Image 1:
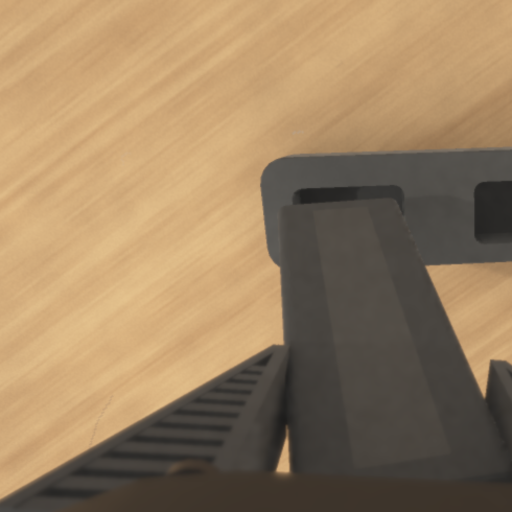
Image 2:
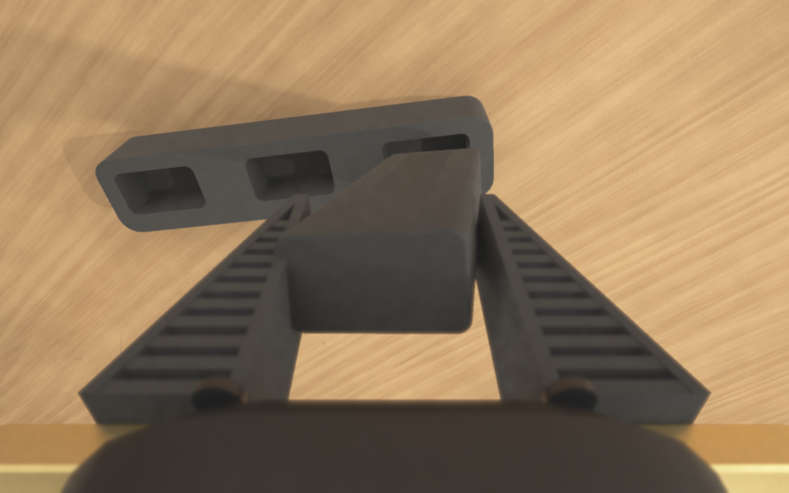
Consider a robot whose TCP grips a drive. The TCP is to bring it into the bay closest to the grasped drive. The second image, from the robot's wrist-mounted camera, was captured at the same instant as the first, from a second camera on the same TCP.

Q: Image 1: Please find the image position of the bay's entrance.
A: [350, 219]

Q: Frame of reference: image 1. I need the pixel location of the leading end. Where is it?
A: [340, 231]

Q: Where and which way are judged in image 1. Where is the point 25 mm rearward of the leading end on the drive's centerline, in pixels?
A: [351, 279]

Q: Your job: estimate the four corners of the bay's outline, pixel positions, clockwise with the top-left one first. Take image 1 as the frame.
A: [291, 188], [403, 184], [406, 247], [297, 252]

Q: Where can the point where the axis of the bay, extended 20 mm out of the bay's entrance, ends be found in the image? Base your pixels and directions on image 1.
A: [347, 230]

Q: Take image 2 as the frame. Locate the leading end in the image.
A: [434, 176]

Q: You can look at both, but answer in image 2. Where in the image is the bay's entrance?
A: [427, 161]

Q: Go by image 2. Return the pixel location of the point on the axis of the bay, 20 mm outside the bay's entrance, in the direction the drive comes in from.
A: [429, 186]

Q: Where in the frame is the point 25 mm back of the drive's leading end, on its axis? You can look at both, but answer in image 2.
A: [425, 192]

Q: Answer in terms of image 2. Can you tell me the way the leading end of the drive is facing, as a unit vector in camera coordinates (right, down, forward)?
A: [0.19, -0.32, 0.93]

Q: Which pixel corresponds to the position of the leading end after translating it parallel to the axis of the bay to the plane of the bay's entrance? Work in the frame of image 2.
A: [432, 157]

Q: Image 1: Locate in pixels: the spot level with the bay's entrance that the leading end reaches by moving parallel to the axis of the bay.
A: [343, 223]

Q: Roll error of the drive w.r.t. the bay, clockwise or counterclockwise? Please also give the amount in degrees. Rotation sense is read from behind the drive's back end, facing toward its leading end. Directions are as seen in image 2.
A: 0°

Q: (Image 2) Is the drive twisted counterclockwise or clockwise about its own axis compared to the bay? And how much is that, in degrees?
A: 0°

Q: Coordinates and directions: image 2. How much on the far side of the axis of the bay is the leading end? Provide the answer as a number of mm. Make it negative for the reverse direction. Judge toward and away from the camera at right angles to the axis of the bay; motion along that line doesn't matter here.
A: -1.0

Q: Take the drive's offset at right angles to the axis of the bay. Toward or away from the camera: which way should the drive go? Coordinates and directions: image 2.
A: Away from the camera

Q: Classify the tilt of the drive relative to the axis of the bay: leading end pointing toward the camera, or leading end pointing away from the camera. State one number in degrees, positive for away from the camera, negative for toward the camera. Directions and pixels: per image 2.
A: 17

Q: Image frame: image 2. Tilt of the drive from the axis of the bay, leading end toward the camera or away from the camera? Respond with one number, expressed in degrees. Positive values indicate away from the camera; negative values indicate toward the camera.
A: 17

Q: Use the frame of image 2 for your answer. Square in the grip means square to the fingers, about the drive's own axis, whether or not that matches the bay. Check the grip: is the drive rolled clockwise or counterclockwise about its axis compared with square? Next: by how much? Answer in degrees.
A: 6° counterclockwise
